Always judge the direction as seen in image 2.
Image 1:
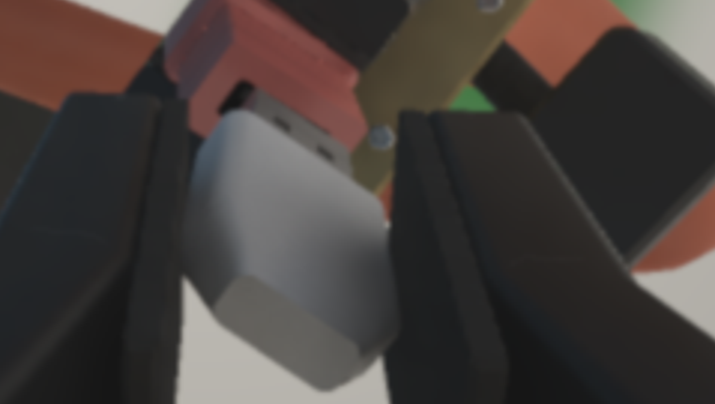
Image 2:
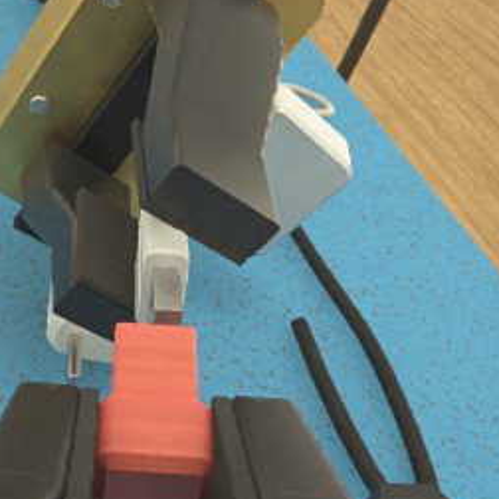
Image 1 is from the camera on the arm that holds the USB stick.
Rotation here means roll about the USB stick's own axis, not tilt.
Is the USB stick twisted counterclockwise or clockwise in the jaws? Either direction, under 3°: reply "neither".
counterclockwise

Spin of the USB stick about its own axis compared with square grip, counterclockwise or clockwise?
counterclockwise
